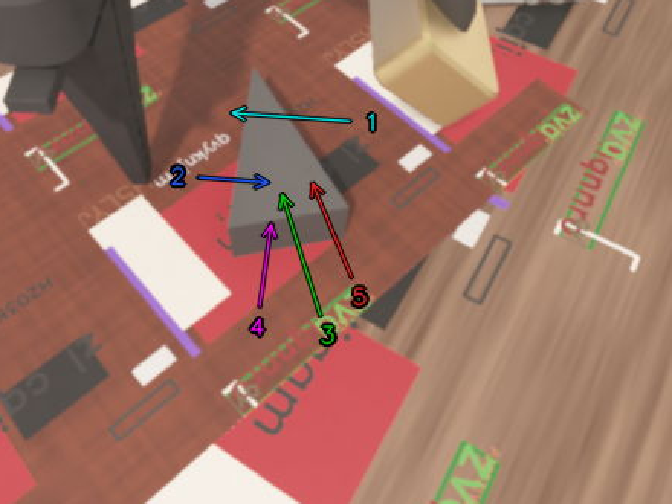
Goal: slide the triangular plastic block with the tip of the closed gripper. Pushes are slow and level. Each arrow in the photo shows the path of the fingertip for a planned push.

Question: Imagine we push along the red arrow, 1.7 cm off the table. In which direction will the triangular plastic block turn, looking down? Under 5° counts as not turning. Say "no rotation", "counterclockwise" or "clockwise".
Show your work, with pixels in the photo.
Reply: The push goes from [351, 277] to [312, 183].
In the photo, it goes mostly up.
The center of mass is at [276, 178]. Projected to the push's height, it's at [275, 174].
The push's line passes right of the center of mass.
Pushing up, right of the center of mass, turns it counterclockwise.
Answer: counterclockwise
